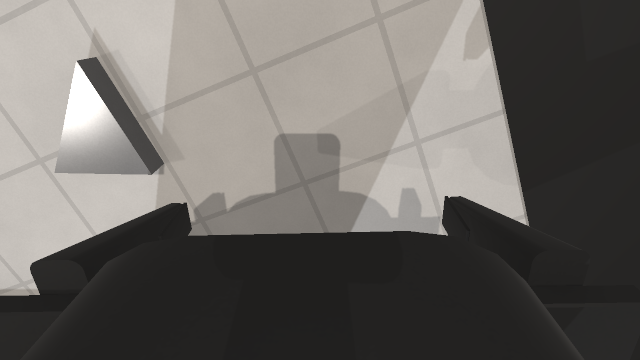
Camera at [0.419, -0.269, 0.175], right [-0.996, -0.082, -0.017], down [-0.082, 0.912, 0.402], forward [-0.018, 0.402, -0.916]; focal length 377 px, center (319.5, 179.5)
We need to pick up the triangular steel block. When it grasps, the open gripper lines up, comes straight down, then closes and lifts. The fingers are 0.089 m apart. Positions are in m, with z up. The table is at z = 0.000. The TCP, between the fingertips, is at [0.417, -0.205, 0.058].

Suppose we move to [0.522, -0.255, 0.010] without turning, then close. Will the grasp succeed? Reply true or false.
false
